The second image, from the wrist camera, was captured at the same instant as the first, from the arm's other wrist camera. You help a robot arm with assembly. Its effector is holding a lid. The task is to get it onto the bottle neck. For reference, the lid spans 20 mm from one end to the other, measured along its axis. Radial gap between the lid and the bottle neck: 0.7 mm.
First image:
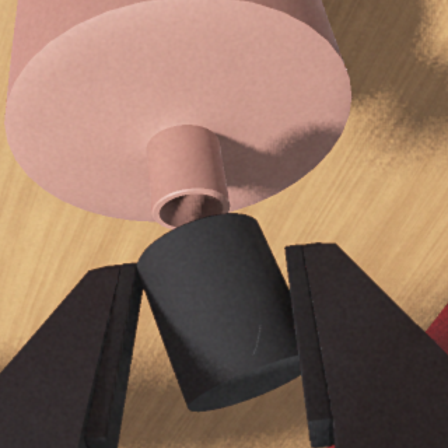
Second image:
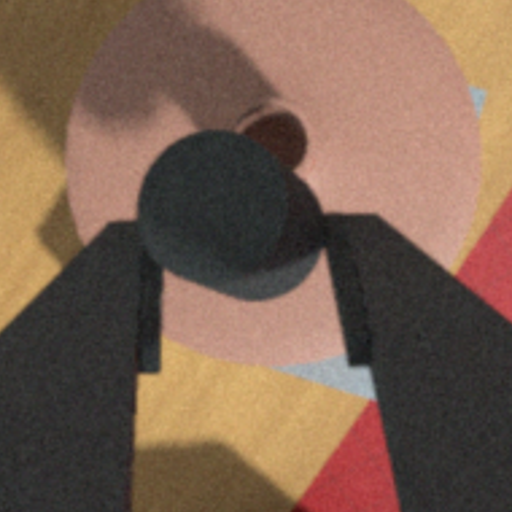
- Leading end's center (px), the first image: (198, 247)
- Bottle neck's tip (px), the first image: (191, 211)
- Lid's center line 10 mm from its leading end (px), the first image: (225, 314)
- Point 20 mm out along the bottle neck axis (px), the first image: (207, 328)
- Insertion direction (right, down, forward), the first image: [-0.14, -0.71, 0.69]
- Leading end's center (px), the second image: (257, 232)
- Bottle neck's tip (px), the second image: (269, 142)
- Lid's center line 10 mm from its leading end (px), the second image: (235, 219)
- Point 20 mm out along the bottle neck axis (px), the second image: (264, 121)
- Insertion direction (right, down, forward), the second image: [0.09, 0.24, 0.97]
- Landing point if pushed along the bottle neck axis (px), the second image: (261, 238)
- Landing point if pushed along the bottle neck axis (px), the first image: (187, 165)
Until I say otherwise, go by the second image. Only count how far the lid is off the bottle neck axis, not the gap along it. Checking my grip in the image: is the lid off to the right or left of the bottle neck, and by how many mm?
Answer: Left, 1.2 mm
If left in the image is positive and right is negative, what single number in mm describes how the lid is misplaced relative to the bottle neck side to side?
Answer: +1.2 mm
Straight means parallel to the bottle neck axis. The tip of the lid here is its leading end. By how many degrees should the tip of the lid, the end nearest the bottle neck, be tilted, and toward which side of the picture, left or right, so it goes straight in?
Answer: 13° to the left
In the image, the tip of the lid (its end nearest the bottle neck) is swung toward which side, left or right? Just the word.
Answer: right
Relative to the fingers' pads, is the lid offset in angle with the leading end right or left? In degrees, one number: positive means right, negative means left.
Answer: 17
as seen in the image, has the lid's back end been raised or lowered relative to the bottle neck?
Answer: it's been raised.
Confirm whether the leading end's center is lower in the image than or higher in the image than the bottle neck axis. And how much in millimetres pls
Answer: 12.7 mm lower
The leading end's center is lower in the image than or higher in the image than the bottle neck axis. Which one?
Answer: Lower
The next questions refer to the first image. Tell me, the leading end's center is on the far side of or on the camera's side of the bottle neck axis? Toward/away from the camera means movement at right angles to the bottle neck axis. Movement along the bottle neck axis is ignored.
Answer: Camera's side
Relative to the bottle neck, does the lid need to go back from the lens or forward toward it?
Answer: Back from the lens, 12.8 mm.
